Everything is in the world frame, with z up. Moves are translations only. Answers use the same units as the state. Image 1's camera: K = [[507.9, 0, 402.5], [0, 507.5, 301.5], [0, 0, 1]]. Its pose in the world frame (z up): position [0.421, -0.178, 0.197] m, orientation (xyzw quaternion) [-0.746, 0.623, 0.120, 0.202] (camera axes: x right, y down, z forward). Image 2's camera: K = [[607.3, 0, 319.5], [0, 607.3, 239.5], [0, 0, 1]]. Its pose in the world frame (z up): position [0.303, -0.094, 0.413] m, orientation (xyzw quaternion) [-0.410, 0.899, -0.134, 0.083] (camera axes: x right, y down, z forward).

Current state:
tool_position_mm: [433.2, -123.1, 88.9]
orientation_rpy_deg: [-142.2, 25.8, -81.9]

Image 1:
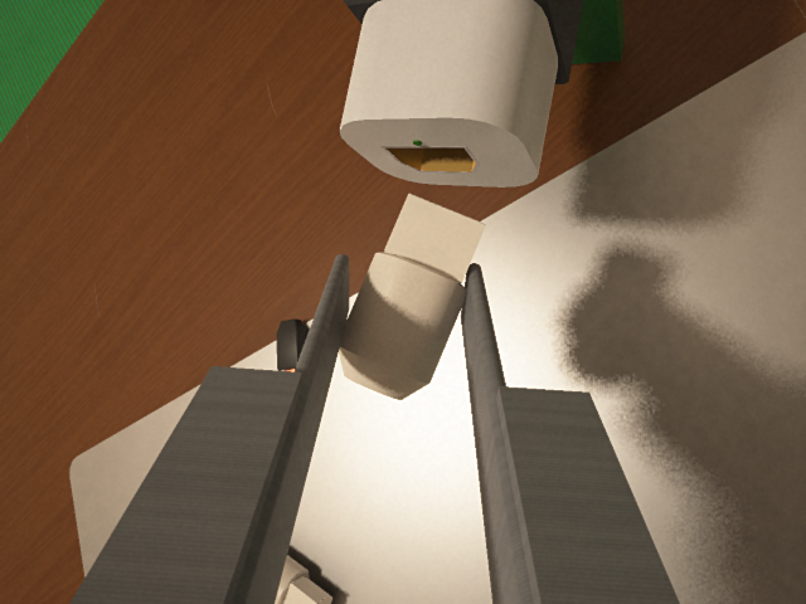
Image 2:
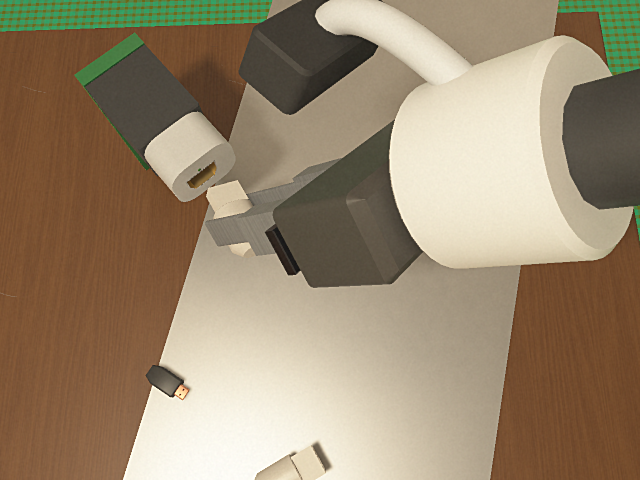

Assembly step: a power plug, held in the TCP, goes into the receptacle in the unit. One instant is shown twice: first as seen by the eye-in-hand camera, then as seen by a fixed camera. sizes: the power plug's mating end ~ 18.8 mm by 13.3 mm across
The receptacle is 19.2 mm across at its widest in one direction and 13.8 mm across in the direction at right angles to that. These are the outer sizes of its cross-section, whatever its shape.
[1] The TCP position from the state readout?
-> [433.2, -123.1, 88.9]
